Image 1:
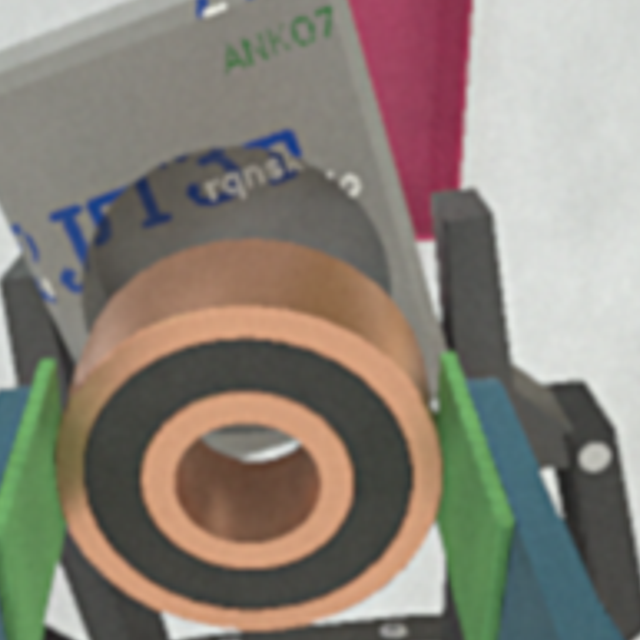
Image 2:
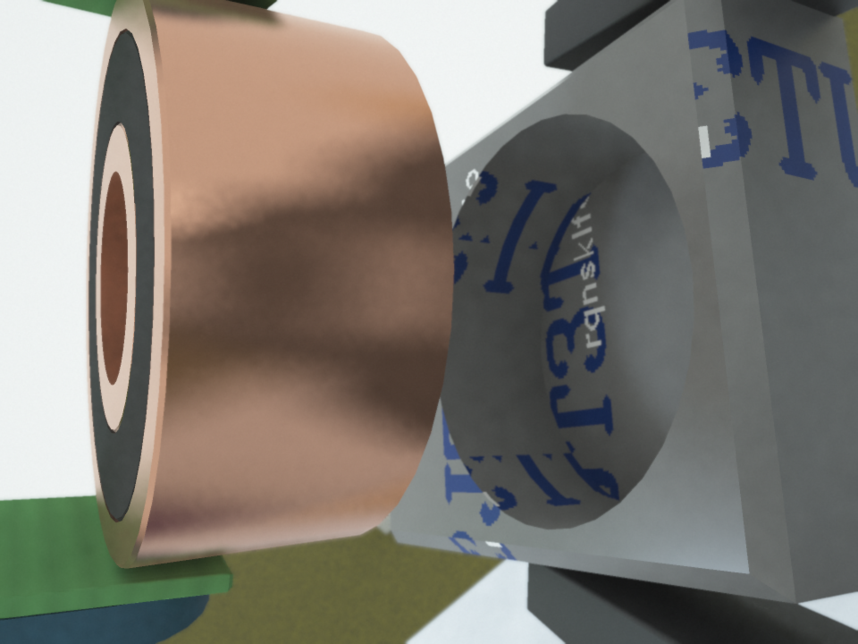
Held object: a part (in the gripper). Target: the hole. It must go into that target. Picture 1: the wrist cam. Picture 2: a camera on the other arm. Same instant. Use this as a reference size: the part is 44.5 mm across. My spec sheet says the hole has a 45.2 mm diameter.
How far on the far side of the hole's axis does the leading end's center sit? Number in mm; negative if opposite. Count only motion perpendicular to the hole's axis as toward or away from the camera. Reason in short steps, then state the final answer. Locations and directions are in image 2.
Image 2: leading end at (326, 286), hole at (533, 320)
Image 1: leading end at (252, 404), hole at (236, 301)
Let g be the gap along the axis, d the offset away from image 2's camera, and s the offset downward in image 2
s ≈ -1.8 mm
In image 2 it looks 18.9 mm out along the axis: 0.8 g + 0.6 d + 0.01 s = 18.9
In image 1 it looks 12.9 mm out along the axis: 0.41 g - 0.91 d + 0.1 s = 12.9
Solving: g = 25.7 mm, d = -2.8 mm
So: -2.8
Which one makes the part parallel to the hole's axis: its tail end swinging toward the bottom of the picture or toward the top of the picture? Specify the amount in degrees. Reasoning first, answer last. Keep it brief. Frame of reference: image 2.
Leading end at (326, 286)
10 mm back along its center line: (216, 282)
If it were straight, that would be at (216, 277)
The difference has a component of 5.4 px toward the bottom of the picture
At about 11.76 px/mm, that's 5.4 / 11.76 = 0.5 mm
Its tail end leans asin(0.5 / 10) = 3° that way, so its leading end points toward the top of the picture
So: Up, 3 degrees
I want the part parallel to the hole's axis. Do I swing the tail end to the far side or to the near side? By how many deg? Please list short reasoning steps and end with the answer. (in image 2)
If it were straight, the part would be seen about 69° from end-on
It's seen about 68° from end-on
Its tail end leans 69 - 68 = 1° to the near side, so its leading end points to the far side
So: Far side, 1 degree
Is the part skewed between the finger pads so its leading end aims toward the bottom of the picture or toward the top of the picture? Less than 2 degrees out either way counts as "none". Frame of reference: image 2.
Up
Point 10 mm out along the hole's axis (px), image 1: (236, 331)
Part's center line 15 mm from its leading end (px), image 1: (248, 469)
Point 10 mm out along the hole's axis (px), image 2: (456, 314)
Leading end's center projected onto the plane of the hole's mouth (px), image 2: (550, 305)
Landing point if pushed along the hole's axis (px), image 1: (250, 317)
